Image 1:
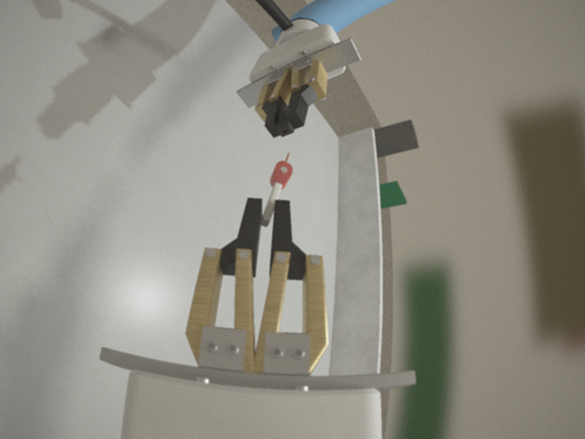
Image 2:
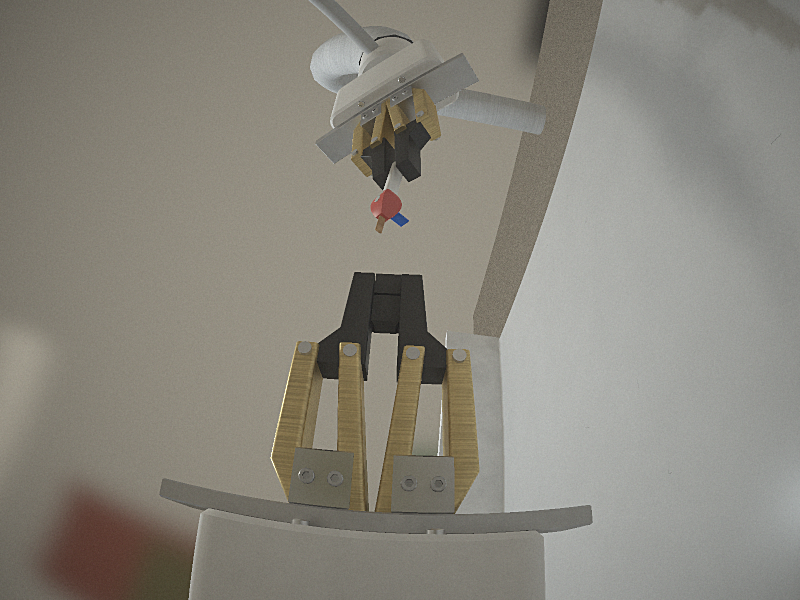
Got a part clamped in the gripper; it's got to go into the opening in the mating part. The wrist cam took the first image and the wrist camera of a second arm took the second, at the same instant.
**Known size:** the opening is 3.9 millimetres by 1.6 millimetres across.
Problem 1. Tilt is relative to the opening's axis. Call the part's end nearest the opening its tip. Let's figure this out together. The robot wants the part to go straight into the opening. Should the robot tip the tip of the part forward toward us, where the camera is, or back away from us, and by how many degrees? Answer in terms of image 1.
Back away from us, 3 degrees.
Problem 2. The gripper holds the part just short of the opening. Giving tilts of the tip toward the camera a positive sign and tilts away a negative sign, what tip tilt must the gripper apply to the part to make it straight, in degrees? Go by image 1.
-3°
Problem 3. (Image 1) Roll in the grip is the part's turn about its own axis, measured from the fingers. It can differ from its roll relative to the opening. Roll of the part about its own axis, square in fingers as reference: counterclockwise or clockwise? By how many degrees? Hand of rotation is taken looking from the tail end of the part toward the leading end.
Unclear from this view: somewhere between 22° clockwise and 10° counterclockwise. I'd look again from closer, or from another side.
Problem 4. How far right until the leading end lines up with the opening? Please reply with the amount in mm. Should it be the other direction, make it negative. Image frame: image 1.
-5.0
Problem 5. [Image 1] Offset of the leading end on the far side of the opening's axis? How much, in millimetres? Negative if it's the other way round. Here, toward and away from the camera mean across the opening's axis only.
-4.2
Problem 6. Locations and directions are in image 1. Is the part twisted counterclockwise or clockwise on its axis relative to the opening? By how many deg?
Hard to tell from this view: probably between 29° counterclockwise and 61° counterclockwise. I'd look again from closer, or from another side.
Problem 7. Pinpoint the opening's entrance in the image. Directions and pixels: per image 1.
(285, 131)
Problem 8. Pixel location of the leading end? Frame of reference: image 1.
(288, 154)
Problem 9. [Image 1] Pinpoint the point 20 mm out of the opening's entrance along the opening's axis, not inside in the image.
(281, 149)
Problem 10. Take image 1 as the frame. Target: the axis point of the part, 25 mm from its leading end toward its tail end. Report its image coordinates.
(278, 183)
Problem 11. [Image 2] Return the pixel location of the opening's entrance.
(388, 279)
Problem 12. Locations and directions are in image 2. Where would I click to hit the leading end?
(378, 231)
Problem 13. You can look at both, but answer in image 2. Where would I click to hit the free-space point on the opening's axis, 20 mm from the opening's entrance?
(391, 244)
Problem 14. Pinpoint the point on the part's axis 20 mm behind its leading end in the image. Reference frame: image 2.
(386, 203)
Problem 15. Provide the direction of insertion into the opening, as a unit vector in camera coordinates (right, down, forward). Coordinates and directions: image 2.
[-0.04, 0.80, -0.60]
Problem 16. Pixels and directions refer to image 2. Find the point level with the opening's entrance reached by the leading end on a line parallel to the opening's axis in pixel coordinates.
(372, 278)
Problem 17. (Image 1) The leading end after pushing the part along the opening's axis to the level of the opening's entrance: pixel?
(292, 128)
